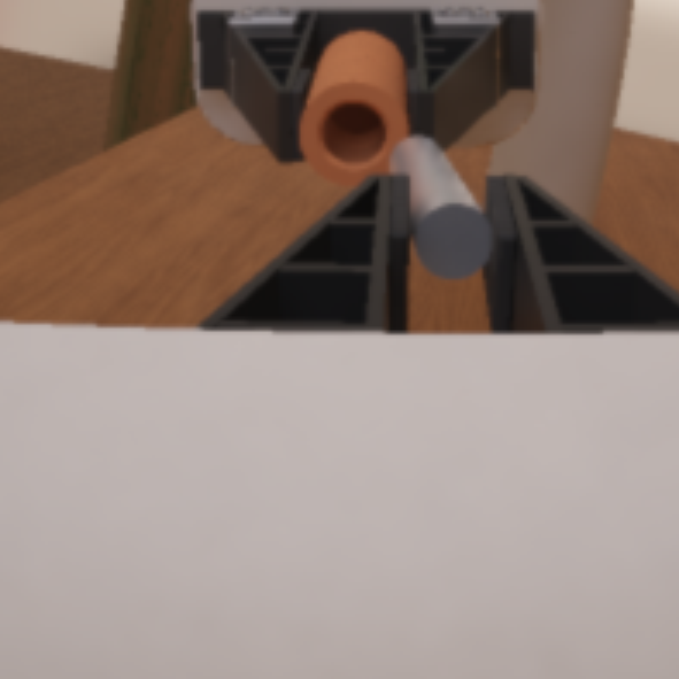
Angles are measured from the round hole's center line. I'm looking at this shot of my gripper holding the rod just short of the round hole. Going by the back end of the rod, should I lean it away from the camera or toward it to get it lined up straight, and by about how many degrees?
Away from the camera, 8°
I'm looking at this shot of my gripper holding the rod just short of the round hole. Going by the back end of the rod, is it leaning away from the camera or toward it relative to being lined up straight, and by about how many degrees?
Toward the camera, 8°
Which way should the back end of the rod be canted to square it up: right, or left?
It should be canted left.
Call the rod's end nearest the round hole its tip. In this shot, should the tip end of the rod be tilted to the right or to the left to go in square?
It should be tilted to the right.
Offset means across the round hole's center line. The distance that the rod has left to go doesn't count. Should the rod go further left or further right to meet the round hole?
left
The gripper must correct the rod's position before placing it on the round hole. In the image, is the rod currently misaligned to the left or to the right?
To the right
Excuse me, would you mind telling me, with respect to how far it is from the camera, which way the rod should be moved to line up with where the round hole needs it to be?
Nearer the camera
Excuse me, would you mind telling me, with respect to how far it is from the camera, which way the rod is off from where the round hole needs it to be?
Too far from the camera
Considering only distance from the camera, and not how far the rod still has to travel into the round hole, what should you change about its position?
Move it closer to the camera
